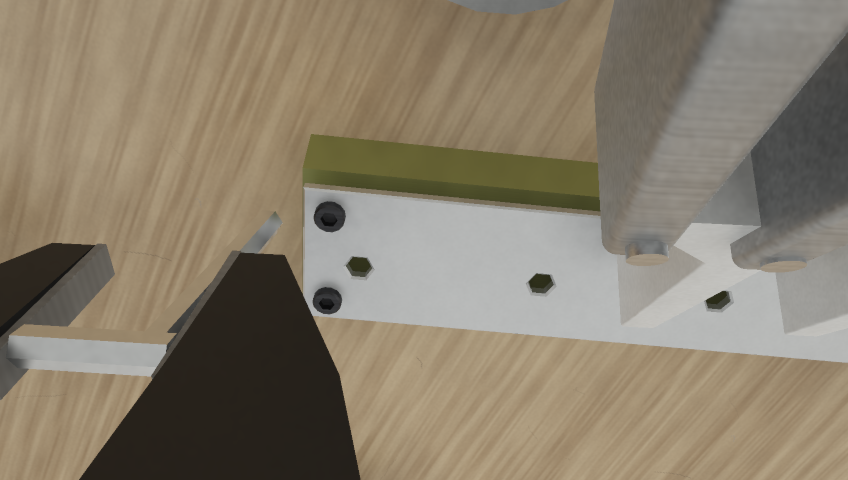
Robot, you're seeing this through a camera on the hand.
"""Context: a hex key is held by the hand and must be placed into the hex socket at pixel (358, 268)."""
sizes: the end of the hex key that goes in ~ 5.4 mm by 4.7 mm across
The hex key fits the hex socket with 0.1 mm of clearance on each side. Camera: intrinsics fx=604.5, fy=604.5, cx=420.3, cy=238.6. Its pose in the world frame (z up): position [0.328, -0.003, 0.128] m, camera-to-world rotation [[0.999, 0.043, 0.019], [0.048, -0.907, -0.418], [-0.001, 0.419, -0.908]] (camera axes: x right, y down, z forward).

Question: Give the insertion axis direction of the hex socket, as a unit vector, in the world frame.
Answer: [0.01, 0.11, -0.99]
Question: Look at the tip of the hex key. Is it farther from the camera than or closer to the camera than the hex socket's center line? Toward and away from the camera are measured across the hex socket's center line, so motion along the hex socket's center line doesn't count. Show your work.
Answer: Leading end at (269, 221), hex socket at (358, 268)
Gap along the axis ≈ 3.4 mm
Pushed straight in, it lands at (273, 212)
Its miss has a component of 29.0 px closer to the camera
Scale that way ≈ 4.06 px/mm
Offset = 29.0 / 4.06 = 7.1 mm
Answer: closer
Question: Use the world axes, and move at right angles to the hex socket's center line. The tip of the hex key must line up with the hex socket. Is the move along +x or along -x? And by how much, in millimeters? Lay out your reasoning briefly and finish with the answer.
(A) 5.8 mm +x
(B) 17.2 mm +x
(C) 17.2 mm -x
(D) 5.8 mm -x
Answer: Move right ≈ 20.0 mm, along [0.96, -0.28, -0.03]
Move farther from the camera ≈ 7.1 mm, along [-0.28, -0.95, -0.11]
x: 20.0 × 0.96 + 7.1 × -0.28 = 17.2 mm
Answer: B
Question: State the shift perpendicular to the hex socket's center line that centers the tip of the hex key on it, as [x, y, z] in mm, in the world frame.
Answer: [17.1, -12.5, -1.3]
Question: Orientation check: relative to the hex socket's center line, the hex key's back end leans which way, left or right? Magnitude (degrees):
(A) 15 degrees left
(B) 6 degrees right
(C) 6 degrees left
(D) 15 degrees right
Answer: C
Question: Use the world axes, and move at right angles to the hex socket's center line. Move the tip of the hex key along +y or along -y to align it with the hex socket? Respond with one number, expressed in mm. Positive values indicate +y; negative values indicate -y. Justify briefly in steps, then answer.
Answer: Move right ≈ 20.0 mm, along [0.96, -0.28, -0.03]
Move farther from the camera ≈ 7.1 mm, along [-0.28, -0.95, -0.11]
y: 20.0 × -0.28 + 7.1 × -0.95 = -12.3 mm
Answer: -12.3
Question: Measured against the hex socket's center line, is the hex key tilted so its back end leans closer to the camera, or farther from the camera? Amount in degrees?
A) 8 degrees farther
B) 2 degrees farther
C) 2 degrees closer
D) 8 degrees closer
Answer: D
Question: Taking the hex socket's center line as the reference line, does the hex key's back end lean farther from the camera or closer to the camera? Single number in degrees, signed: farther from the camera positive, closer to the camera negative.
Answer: -8
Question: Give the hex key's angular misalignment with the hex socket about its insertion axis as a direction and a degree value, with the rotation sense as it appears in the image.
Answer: anticlockwise 5 deg
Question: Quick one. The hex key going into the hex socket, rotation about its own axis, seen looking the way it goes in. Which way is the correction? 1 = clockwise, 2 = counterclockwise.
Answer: 1
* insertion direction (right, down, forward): [0.01, -0.52, 0.86]
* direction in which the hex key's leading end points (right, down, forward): [0.07, -0.37, 0.93]
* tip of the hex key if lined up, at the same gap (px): (357, 277)
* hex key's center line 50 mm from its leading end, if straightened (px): (180, 416)
